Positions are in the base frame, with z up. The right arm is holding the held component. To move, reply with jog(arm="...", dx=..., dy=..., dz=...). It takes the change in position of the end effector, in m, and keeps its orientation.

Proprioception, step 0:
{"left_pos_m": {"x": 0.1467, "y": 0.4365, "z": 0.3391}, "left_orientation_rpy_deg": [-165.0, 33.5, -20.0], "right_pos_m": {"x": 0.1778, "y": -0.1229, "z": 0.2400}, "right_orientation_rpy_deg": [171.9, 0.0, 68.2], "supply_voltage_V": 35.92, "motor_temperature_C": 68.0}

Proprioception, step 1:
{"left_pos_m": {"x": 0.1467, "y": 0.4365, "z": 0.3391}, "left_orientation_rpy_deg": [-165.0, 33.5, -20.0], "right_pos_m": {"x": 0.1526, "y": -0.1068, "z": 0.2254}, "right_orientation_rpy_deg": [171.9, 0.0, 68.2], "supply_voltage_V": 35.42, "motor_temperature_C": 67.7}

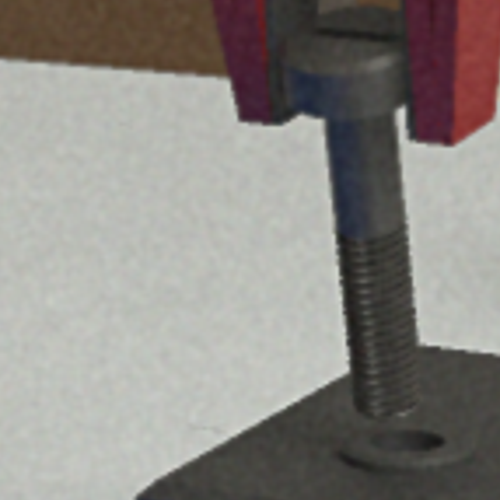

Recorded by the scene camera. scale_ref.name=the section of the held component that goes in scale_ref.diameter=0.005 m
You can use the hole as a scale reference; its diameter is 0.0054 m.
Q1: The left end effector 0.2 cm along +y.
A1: jog(arm="left", dx=0.0000, dy=0.0020, dz=0.0000)
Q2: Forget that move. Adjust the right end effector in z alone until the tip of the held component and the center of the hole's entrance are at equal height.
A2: jog(arm="right", dx=0.0000, dy=0.0000, dz=-0.0028)
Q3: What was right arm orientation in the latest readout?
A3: [171.9, 0.0, 68.2]
